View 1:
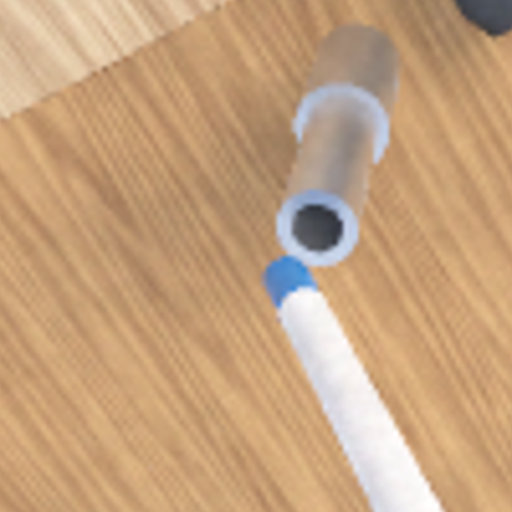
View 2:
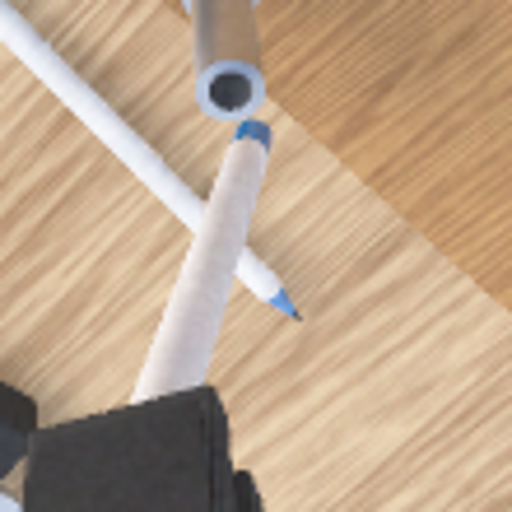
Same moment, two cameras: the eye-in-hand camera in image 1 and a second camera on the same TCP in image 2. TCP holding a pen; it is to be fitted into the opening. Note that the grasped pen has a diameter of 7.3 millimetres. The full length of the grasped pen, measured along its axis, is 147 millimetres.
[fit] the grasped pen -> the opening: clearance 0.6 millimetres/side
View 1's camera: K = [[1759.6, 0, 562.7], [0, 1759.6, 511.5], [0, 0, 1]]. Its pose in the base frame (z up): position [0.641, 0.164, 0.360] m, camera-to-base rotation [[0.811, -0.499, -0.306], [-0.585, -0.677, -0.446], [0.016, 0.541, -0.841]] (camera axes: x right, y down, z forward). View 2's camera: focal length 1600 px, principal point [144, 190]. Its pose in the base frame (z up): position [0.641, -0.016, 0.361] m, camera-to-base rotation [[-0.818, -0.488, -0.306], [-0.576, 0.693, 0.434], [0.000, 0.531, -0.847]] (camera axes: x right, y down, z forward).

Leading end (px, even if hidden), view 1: [285, 276]
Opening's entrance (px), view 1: [317, 228]
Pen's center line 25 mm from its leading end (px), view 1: [317, 338]
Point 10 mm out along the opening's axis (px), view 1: [310, 254]
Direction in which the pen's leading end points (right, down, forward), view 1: [-0.32, -0.47, 0.83]
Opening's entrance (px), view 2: [230, 91]
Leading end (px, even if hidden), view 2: [253, 137]
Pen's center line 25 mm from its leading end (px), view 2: [241, 173]
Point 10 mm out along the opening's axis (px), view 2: [233, 117]
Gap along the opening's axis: 12.2 mm
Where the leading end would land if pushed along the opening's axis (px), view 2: [250, 104]
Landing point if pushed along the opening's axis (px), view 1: [294, 244]
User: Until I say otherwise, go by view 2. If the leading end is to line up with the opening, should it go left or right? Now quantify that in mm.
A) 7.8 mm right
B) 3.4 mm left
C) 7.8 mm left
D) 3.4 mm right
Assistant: B
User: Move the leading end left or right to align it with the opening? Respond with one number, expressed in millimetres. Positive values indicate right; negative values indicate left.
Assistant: -3.4
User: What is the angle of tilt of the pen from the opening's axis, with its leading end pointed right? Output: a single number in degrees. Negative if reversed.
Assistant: +7
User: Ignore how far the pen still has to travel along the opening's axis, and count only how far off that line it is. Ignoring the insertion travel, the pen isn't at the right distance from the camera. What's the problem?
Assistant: It's too far from the camera.
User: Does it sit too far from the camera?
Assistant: Yes.
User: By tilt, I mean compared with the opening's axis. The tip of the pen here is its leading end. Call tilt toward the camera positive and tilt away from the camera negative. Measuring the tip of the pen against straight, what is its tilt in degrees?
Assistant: -17°
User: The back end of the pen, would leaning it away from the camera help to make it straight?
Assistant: Yes
